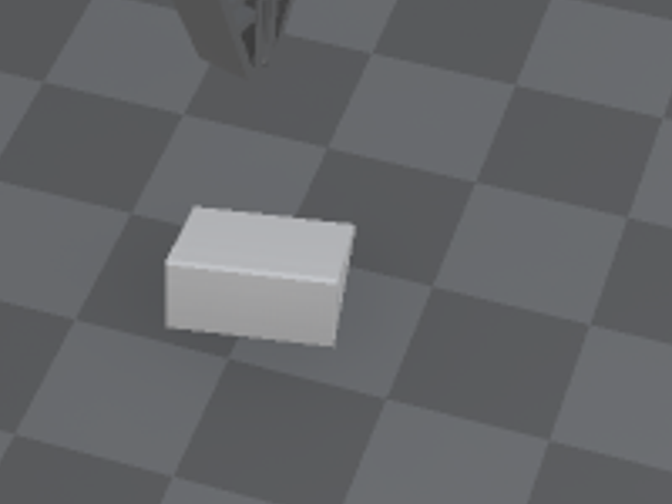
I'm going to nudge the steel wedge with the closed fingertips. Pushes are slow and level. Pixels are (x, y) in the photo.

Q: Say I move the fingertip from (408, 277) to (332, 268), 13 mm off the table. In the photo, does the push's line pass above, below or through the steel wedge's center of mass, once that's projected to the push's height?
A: Through it

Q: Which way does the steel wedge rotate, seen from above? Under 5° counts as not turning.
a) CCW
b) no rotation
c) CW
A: b
